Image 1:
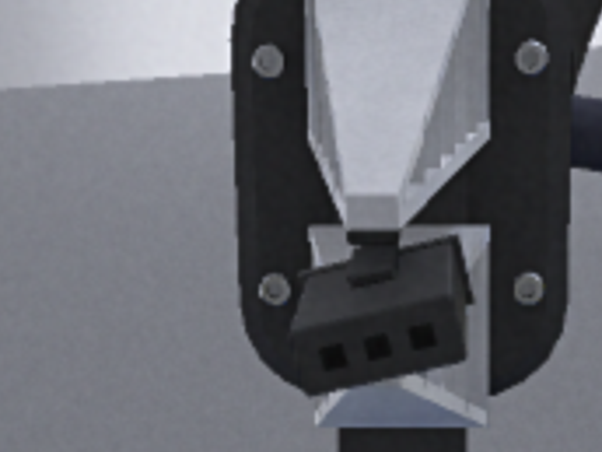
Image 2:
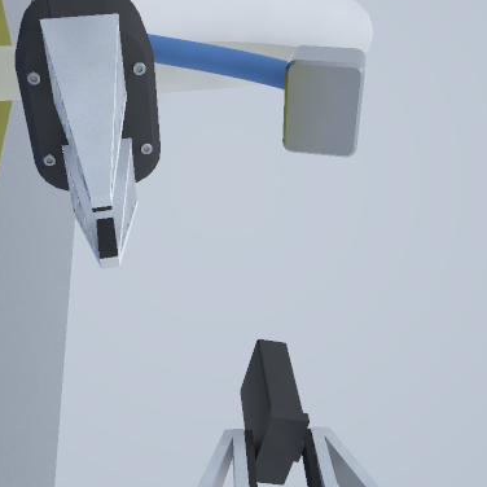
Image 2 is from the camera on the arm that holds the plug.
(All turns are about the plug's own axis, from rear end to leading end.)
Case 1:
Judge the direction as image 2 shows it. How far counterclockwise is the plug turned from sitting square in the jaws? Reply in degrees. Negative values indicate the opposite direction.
-13

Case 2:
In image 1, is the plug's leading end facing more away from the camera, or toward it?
Toward

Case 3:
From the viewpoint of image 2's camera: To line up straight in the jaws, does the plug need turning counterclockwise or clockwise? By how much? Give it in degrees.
13° counterclockwise
